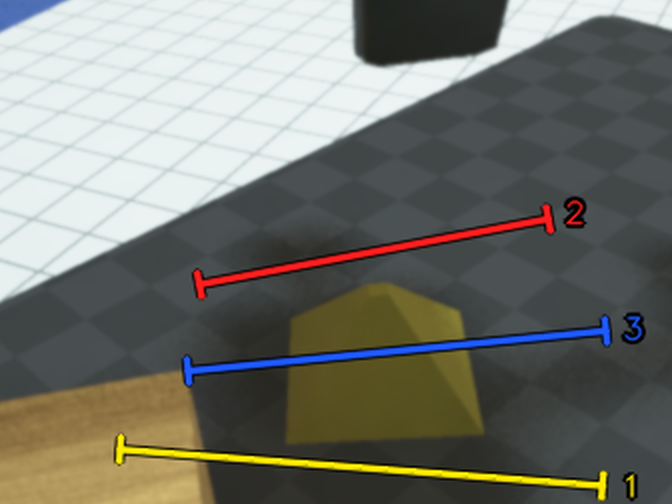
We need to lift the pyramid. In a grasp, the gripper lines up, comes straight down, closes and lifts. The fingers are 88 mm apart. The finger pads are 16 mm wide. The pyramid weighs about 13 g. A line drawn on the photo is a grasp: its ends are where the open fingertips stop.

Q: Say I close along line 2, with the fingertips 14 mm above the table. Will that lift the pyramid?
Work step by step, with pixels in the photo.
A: Open fingertips: (199, 284) and (548, 218)
Way in: clear.
Between the pads: nothing. They close 7 mm to the side of it.
Answer: No.
